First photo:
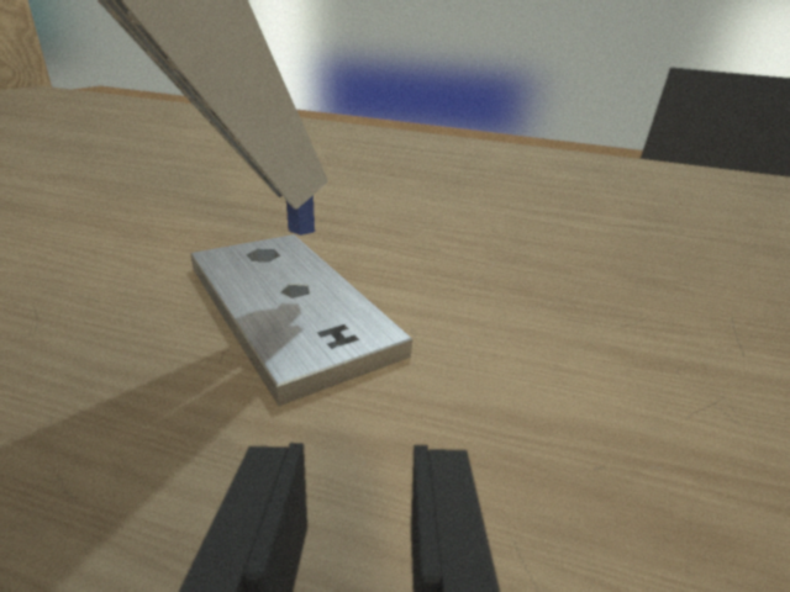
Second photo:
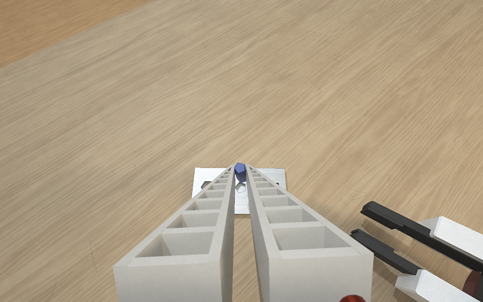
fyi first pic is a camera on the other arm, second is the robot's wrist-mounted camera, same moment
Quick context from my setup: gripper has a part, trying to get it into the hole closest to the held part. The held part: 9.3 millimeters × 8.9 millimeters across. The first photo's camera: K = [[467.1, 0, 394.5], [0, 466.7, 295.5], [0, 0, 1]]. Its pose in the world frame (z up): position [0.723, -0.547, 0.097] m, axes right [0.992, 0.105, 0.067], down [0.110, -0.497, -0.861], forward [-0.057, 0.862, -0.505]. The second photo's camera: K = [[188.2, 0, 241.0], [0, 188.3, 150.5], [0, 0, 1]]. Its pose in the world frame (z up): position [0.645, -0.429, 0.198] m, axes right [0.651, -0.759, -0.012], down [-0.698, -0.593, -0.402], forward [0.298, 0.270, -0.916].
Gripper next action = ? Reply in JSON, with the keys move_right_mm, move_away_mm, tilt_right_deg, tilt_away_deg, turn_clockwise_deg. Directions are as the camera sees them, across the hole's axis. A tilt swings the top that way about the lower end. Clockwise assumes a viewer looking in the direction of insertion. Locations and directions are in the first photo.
{"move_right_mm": -3.2, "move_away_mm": 0.4, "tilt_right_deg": 1, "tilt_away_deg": -3, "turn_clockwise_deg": 3}

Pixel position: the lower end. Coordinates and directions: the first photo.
(302, 231)

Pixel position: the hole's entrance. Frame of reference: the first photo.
(295, 290)

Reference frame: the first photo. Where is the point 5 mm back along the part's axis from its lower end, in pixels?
(301, 217)

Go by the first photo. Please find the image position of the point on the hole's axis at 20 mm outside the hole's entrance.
(293, 241)

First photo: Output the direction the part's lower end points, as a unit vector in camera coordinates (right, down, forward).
[-0.04, 0.88, 0.47]

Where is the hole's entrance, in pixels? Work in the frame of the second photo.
(240, 187)

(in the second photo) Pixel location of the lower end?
(242, 178)

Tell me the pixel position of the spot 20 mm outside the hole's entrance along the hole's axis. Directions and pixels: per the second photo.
(240, 182)

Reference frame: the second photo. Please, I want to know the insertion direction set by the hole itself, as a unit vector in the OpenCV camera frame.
[0.01, 0.40, 0.92]

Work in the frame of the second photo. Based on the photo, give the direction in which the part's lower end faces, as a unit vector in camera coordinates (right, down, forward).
[0.06, 0.40, 0.91]

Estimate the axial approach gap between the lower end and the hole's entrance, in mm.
23.9

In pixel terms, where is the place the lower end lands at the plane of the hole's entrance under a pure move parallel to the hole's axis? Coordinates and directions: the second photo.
(242, 184)

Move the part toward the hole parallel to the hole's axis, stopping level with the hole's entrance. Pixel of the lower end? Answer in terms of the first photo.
(304, 290)
